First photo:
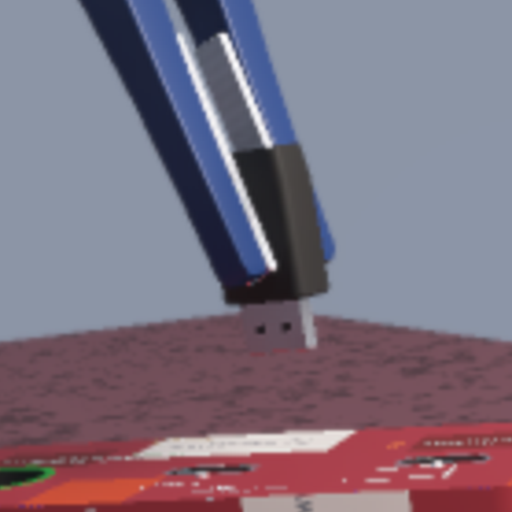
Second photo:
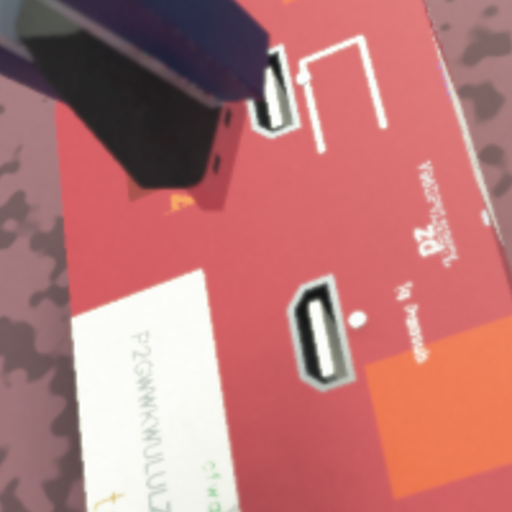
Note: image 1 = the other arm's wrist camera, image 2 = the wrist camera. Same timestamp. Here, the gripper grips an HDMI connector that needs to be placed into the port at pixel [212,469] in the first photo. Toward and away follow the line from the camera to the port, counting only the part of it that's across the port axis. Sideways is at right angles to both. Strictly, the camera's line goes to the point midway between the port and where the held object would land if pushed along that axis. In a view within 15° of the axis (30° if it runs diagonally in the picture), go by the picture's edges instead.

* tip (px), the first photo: (286,350)
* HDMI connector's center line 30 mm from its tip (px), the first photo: (256,179)
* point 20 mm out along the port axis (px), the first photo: (201,357)
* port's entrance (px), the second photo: (318,334)
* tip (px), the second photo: (219,160)
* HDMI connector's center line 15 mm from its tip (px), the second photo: (164,86)
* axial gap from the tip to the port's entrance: 20 mm
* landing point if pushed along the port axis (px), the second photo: (282,250)
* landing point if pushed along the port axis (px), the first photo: (297,463)
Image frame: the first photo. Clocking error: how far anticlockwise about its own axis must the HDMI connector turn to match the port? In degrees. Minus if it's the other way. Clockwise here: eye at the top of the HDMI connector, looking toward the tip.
+23.3
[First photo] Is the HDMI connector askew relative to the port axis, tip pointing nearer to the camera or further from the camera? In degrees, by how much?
nearer, 1.1 degrees
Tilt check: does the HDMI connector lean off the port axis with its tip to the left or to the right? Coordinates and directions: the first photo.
right
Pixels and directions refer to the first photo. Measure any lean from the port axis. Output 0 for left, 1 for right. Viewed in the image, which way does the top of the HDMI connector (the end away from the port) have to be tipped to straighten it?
1
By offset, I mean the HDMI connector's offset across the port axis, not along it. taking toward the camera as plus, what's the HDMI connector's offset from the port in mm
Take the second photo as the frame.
-15 mm
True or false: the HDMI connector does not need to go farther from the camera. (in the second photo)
True
